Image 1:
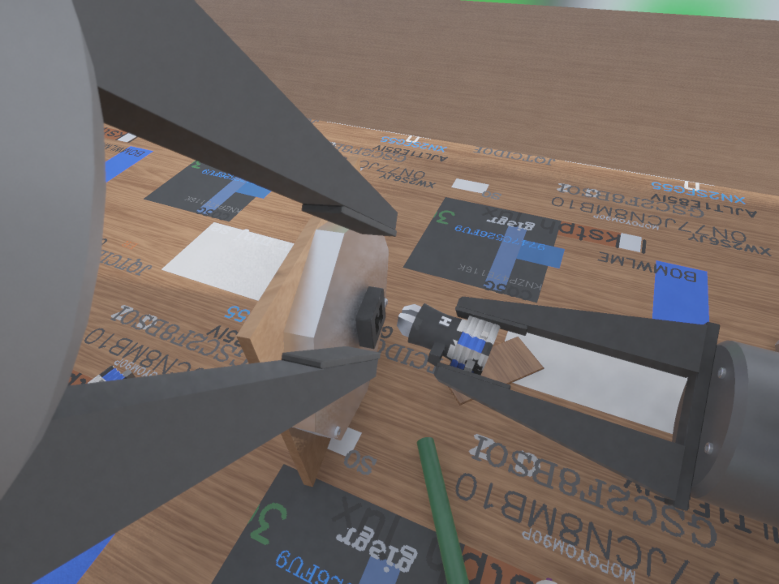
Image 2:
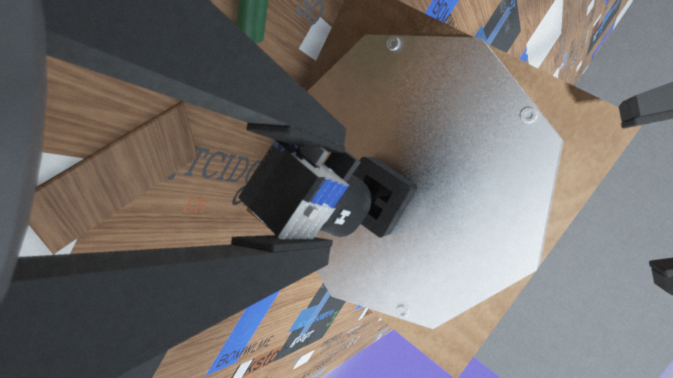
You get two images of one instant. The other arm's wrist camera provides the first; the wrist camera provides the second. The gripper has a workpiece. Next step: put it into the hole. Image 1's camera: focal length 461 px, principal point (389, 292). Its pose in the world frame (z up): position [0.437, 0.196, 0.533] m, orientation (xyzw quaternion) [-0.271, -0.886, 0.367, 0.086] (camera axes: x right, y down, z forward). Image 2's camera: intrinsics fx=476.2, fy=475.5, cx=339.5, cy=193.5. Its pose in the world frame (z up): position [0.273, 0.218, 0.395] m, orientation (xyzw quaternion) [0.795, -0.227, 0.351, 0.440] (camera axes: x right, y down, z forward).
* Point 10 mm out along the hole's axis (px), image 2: (361, 198)
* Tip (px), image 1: (400, 316)
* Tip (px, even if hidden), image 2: (355, 208)
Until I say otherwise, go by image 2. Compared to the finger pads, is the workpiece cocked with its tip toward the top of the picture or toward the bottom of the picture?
Down
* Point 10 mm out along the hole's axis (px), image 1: (395, 321)
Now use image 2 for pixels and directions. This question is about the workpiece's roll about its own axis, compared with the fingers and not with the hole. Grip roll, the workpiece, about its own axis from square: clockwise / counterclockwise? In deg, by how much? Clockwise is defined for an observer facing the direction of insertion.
Clockwise, 28 deg
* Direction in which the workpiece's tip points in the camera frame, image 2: [0.48, 0.15, 0.86]
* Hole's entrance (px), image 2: (371, 197)
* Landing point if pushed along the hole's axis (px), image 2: (367, 206)
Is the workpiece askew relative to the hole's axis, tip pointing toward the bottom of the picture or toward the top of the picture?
Down
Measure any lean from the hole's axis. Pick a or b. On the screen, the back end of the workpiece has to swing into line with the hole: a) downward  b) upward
a
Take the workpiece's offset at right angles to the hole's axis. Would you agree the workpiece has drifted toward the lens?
No
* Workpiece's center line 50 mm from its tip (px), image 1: (482, 349)
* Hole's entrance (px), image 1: (379, 318)
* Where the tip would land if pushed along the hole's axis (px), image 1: (381, 312)
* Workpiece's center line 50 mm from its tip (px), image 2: (284, 189)
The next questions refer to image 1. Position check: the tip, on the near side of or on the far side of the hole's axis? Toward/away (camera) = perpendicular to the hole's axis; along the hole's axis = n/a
Far side
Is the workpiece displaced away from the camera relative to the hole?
Yes
